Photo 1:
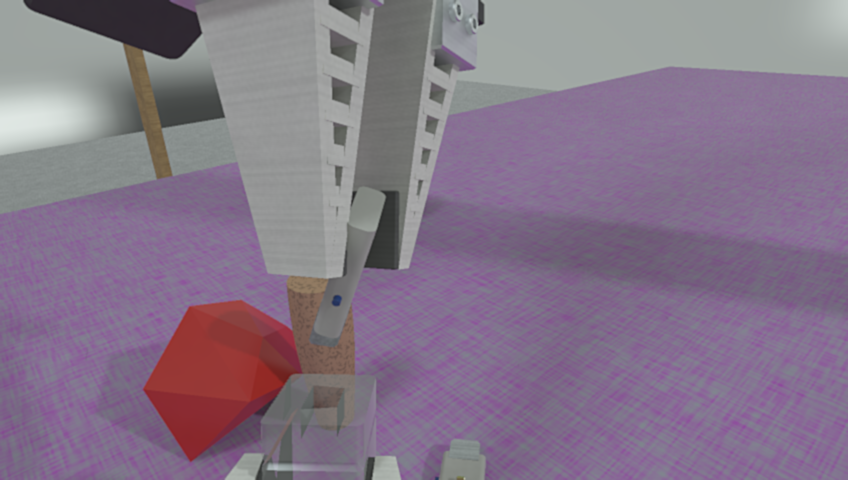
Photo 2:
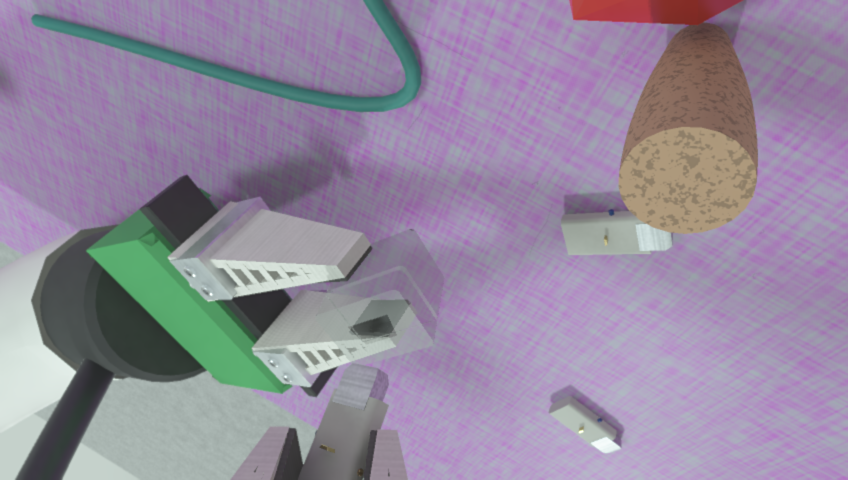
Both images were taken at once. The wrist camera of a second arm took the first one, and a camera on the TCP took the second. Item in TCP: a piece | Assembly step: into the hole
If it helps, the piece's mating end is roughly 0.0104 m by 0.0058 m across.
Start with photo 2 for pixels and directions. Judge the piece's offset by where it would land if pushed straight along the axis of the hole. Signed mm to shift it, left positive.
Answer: 1.9 mm

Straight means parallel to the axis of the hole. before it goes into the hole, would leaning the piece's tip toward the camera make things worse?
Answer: yes

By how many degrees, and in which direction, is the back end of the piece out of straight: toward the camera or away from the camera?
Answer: 30.7°, away from the camera

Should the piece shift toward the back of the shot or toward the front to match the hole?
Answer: Toward the back

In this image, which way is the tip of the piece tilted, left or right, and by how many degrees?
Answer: Right, 4.9 degrees

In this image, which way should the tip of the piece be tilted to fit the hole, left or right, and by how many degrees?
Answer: Left, 4.9 degrees
